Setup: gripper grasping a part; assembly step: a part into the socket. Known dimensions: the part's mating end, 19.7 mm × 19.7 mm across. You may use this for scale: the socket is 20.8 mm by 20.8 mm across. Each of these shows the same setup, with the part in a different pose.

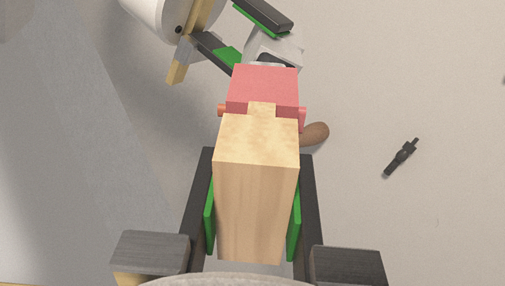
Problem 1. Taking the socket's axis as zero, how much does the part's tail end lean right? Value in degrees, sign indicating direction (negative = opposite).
-1

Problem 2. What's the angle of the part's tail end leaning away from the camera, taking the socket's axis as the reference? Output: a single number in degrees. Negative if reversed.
3

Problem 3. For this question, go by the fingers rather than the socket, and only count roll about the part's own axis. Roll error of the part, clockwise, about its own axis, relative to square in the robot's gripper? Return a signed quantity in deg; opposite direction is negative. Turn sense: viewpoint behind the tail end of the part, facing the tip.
0

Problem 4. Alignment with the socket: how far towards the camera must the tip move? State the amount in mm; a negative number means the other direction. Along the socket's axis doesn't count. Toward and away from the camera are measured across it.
-1.4
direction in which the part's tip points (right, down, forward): [0.08, -0.66, 0.74]

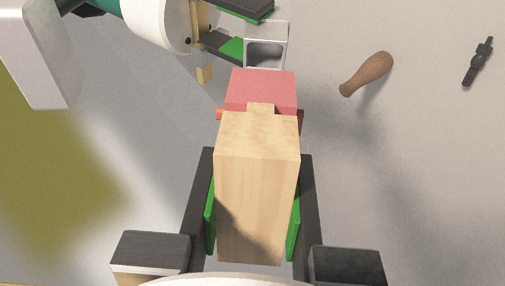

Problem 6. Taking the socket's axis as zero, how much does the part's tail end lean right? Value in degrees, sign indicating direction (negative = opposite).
1

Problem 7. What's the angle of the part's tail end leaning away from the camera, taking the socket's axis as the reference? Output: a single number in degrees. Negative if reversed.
-10

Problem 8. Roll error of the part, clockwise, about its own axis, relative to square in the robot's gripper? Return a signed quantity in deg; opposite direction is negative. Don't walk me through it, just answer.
0

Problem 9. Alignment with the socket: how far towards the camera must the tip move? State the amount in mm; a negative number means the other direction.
-4.3
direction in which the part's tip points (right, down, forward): [0.06, -0.63, 0.78]

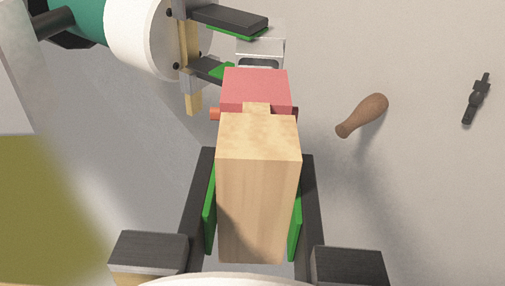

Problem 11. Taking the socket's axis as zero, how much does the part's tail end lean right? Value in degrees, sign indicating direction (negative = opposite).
3

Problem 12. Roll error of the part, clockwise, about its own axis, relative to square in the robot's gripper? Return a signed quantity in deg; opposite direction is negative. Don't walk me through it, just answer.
0

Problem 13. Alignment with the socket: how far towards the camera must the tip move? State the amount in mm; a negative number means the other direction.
-0.3
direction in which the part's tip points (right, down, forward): [0.01, -0.64, 0.77]

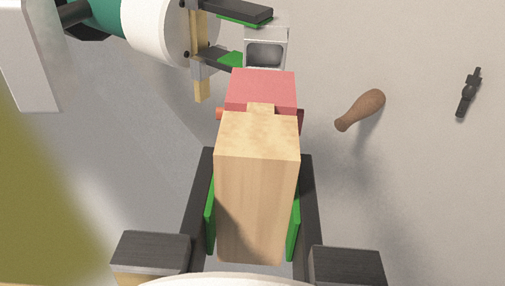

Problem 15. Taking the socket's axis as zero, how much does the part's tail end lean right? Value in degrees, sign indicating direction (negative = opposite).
0

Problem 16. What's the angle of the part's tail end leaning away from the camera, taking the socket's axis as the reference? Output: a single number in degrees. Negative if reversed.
0

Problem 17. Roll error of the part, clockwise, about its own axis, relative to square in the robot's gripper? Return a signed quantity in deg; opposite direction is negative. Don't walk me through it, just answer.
0

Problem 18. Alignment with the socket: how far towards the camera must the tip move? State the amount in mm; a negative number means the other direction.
0.0
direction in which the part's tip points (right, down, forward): [0.06, -0.63, 0.78]

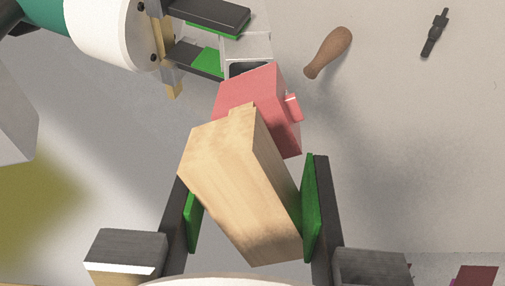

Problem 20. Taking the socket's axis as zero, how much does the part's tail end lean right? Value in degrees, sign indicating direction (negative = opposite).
-8

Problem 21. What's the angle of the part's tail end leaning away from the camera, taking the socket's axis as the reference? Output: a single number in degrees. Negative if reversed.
-17

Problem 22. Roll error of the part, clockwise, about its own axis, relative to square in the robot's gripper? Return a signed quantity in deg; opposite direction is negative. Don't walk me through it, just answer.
-27

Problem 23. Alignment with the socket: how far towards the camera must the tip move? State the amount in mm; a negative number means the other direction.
-0.2
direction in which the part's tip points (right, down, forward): [0.06, -0.63, 0.78]

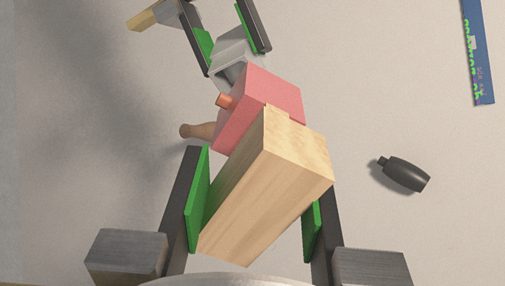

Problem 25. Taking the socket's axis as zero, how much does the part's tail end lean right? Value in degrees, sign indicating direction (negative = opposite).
2

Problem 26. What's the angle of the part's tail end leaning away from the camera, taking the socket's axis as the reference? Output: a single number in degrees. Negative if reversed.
-1

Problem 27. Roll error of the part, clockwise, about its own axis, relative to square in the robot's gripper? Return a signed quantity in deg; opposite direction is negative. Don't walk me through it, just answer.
26

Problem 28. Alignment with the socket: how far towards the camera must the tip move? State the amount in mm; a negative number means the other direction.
-8.7
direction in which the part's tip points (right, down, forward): [0.03, -0.62, 0.79]

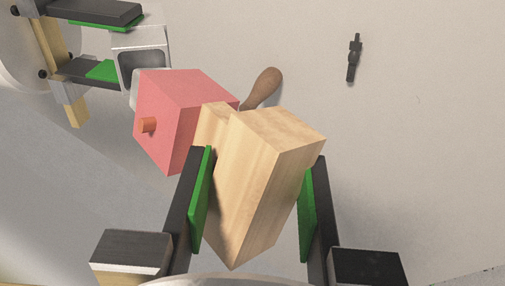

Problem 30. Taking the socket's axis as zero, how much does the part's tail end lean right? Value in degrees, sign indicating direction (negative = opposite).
24

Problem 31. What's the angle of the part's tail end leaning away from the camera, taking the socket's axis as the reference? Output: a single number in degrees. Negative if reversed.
1

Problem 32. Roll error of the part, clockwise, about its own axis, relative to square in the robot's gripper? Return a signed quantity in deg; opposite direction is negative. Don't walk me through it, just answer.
19

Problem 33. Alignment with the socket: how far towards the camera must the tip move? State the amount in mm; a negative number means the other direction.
3.2
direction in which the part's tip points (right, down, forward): [-0.65, -0.56, 0.52]

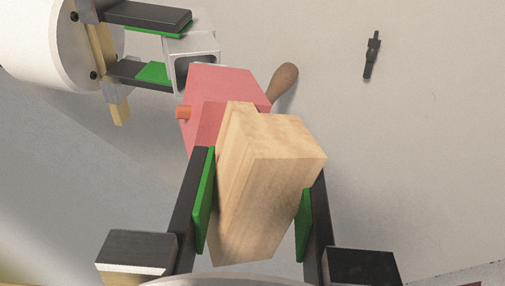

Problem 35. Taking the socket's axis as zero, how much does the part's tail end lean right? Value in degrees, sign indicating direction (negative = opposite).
2

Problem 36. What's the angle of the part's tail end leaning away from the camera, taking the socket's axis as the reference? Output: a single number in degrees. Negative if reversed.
-1

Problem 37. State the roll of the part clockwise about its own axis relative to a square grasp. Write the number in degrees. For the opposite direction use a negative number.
14

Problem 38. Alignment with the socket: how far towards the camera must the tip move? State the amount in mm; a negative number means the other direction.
1.6
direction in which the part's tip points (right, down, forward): [-0.31, -0.64, 0.70]
